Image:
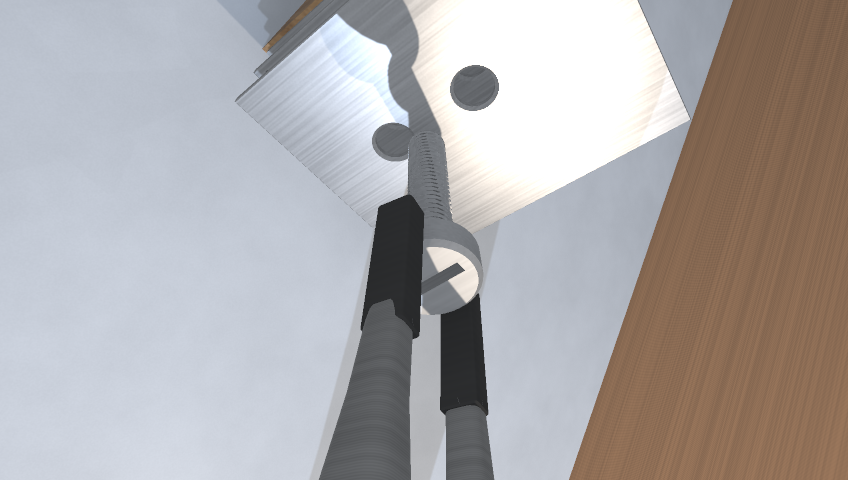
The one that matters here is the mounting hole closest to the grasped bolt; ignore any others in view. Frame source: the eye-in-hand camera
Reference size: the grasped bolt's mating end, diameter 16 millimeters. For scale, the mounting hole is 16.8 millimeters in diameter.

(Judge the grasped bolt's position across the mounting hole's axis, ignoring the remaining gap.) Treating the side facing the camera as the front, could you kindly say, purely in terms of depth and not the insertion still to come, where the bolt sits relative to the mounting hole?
In front of it
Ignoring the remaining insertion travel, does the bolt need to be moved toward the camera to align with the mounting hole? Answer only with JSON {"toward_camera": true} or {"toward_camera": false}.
{"toward_camera": false}
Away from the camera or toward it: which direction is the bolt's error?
Toward the camera.
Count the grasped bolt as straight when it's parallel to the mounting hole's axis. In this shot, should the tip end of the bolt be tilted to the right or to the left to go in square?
It should be tilted to the right.
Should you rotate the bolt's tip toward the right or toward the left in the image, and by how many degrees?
Toward the right, 2°
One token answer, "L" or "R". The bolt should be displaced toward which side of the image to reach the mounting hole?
L
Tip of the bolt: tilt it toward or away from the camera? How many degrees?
Toward, 4°
